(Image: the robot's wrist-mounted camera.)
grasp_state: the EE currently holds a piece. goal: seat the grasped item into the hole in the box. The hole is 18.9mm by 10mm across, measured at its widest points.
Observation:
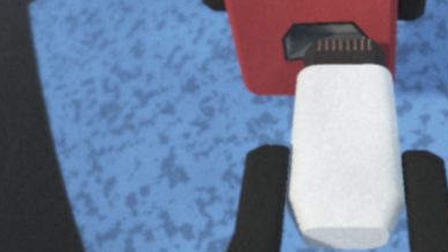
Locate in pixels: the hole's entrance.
(324, 41)

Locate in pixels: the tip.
(344, 54)

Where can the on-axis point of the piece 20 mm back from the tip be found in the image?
(345, 120)

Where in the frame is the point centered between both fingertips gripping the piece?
(346, 153)

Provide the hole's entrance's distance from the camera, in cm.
11.6 cm

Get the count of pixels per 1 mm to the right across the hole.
4.1

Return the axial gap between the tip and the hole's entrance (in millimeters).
6

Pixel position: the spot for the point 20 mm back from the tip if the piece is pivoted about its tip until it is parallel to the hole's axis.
(345, 120)

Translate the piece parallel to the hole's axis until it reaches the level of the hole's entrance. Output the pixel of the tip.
(344, 38)

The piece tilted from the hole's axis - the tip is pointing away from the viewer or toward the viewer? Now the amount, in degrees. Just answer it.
0°

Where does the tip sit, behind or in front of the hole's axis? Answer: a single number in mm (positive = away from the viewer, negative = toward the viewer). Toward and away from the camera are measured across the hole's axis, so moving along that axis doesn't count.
-1

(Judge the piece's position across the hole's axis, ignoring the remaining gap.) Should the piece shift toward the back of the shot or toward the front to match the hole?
Toward the back

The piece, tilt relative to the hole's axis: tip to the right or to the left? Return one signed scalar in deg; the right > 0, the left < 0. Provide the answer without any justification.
0
